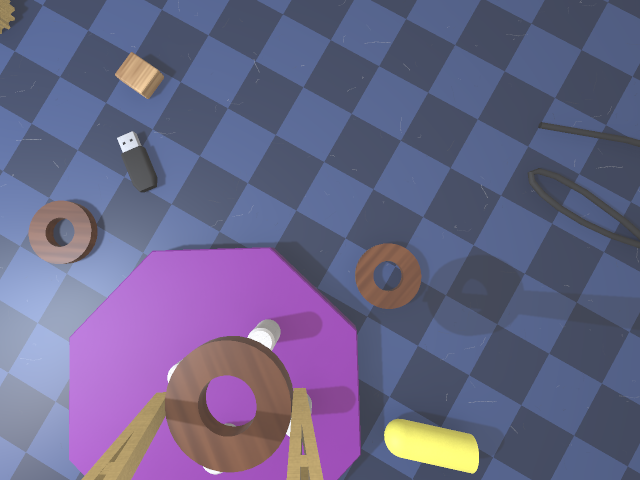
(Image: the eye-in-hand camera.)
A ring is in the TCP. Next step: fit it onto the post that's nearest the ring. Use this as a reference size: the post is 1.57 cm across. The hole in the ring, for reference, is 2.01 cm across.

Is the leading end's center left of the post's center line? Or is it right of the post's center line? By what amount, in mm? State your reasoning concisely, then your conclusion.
Leading end at (233, 397), post at (260, 342)
Gap along the axis ≈ 61.9 mm
Pushed straight on, it lands at (266, 345)
Its miss has a component of 6.4 px right
Scale that way ≈ 1.81 px/mm
Offset = 6.4 / 1.81 = 3.5 mm
Answer: Right, 3.5 mm
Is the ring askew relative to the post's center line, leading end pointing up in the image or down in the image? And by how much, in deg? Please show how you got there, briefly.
Leading end at (233, 397)
10 mm back along its center line: (222, 411)
If it were straight, that would be at (224, 411)
The difference has a component of 0.2 px down in the image
At about 3.18 px/mm, that's 0.2 / 3.18 = 0.1 mm
Its rear end leans asin(0.1 / 10) = 1° that way, so its leading end points up in the image
Answer: Up, 1°
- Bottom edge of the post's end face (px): (260, 354)
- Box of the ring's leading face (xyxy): [174, 335, 293, 460]
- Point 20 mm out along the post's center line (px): (251, 354)
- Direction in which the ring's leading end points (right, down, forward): [0.08, 0.04, 1.00]
